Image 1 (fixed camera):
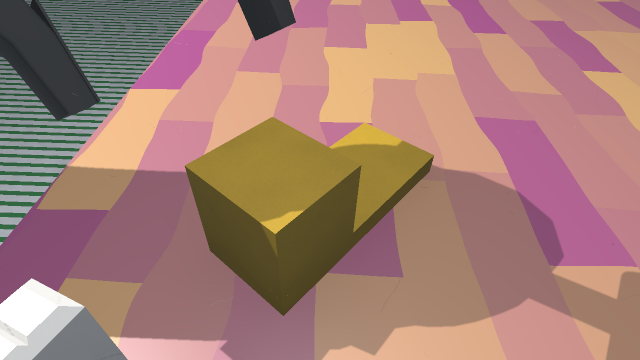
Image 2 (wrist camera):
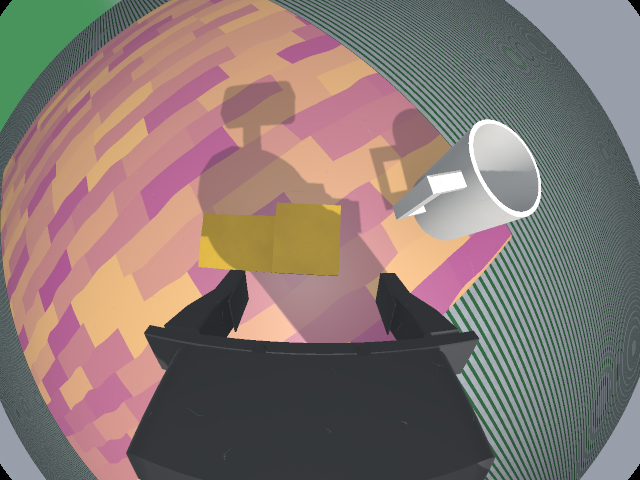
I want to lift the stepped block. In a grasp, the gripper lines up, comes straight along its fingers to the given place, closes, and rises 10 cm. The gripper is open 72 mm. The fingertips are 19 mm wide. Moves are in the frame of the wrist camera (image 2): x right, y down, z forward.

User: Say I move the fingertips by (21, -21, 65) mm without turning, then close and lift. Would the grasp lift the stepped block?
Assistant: No.
